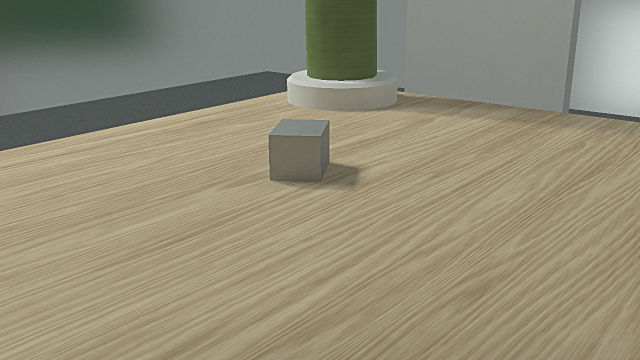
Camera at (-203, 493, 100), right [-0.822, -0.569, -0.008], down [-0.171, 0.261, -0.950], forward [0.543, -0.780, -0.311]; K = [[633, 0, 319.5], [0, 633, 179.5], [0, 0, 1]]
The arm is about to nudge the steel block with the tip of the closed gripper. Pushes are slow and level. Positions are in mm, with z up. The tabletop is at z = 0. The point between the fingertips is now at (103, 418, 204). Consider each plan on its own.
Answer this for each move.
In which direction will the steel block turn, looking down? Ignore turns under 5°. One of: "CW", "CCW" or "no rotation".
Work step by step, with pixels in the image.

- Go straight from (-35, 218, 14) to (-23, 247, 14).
Center of mass: (300, 149)
Path: (357, 142) to (305, 152)
Looking along the push, its line passes 14 mm left of the center of mass.
Pushing on the left turns it clockwise.
Answer: CW

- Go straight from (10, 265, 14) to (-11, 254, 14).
Center of mass: (300, 149)
Path: (232, 151) to (277, 152)
Looking along the push, its line passes 15 mm right of the center of mass.
Pushing on the right turns it counterclockwise.
Answer: CCW

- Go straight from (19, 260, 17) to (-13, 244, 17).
Center of mass: (300, 149)
Path: (224, 140) to (293, 142)
Looking along the push, its line passes 7 mm right of the center of mass.
Pushing on the right turns it counterclockwise.
Answer: CCW
